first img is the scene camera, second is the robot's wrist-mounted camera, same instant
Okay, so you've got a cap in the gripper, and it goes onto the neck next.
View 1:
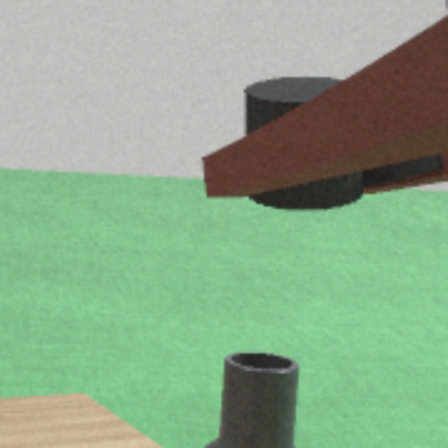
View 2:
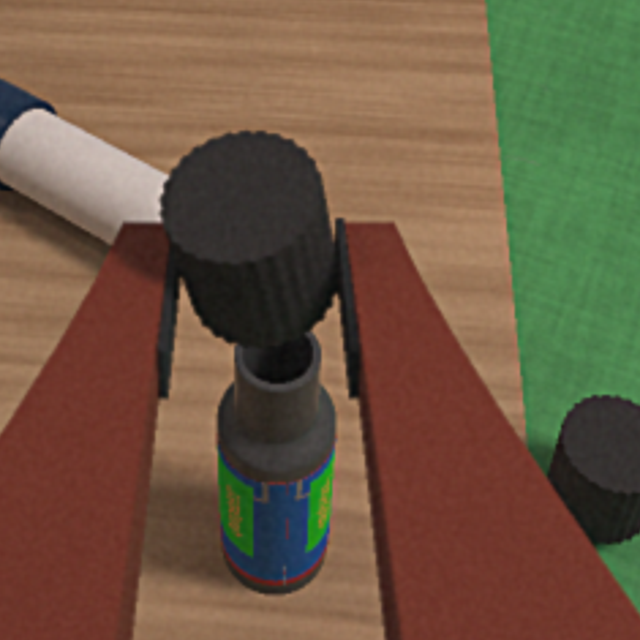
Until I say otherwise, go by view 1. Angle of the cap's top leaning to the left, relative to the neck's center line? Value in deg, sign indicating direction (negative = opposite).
+4.7

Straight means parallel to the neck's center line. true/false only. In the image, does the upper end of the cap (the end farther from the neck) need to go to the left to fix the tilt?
false

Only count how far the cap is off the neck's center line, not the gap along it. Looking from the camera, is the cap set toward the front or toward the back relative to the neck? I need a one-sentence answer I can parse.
It is set toward the front.

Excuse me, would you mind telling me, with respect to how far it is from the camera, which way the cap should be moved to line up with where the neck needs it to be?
Farther from the camera

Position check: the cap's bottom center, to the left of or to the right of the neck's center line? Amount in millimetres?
5 mm right

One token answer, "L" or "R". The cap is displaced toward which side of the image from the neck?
R

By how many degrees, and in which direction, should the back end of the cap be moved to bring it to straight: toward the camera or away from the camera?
8.9°, away from the camera
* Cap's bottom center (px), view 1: [304, 193]
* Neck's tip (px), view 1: [261, 361]
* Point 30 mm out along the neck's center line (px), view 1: [273, 190]
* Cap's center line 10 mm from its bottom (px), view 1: [303, 135]
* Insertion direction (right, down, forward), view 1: [-0.06, 1.00, 0.07]
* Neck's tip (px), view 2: [277, 352]
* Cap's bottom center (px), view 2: [264, 280]
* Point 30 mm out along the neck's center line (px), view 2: [279, 219]
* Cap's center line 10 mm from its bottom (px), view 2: [251, 233]
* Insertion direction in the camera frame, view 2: [0.00, 0.77, 0.63]
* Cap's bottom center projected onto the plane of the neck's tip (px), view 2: [263, 419]
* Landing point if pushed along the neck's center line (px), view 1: [291, 379]

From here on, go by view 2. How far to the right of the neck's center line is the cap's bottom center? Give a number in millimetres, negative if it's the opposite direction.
-2

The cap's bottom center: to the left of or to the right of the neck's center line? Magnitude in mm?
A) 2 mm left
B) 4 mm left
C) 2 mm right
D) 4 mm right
A

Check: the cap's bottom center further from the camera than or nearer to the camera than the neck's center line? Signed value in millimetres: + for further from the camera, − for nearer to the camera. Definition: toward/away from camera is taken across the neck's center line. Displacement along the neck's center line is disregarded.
-11

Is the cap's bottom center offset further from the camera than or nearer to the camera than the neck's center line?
Nearer
